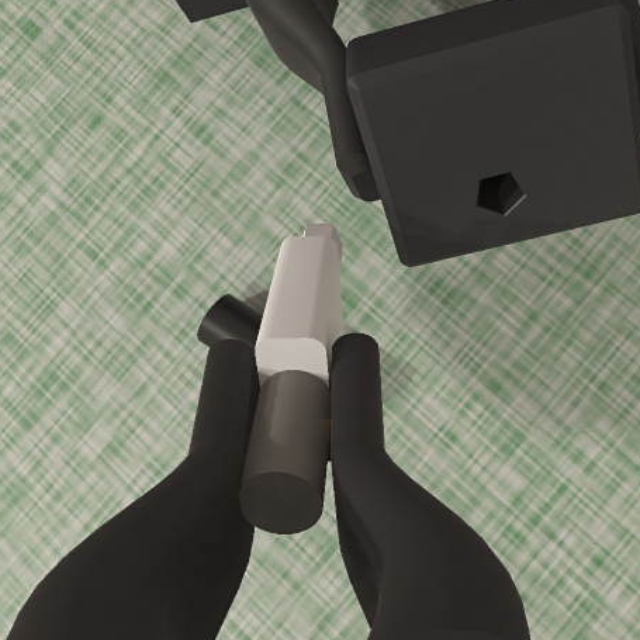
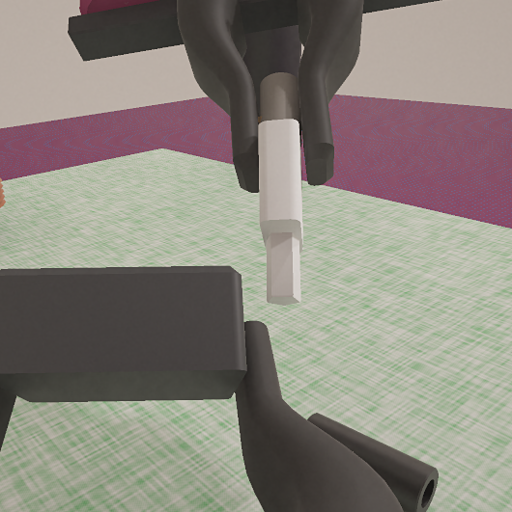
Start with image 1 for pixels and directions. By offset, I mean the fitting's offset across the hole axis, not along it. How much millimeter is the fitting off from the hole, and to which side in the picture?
26.4 mm to the left
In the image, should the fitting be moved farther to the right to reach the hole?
Yes
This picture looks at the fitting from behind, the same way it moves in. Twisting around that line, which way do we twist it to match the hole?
Counterclockwise.
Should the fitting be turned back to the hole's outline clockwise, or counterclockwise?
counterclockwise
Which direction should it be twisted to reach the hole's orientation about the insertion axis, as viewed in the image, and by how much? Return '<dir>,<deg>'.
counterclockwise,13
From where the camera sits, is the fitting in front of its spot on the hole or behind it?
behind
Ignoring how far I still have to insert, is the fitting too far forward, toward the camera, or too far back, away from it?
It's too far back.
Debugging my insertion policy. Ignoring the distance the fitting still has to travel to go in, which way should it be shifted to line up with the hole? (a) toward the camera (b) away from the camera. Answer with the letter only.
a
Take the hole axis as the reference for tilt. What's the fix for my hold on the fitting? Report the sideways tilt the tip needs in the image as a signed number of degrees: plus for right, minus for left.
-4°
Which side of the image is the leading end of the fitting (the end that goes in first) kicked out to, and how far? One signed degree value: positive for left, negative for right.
-4°
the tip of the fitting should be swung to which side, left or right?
left
